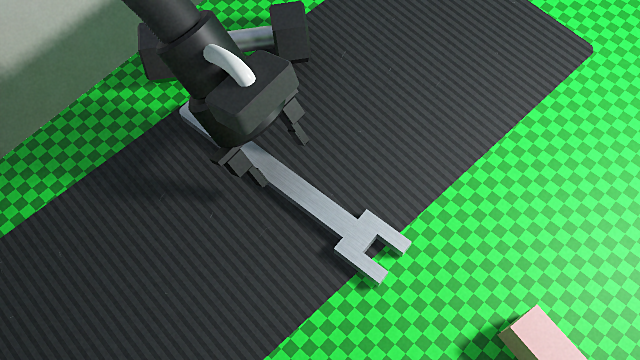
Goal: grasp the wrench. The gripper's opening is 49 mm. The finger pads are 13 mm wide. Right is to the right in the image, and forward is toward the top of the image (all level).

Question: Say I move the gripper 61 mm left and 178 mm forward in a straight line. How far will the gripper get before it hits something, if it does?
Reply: About 116 mm
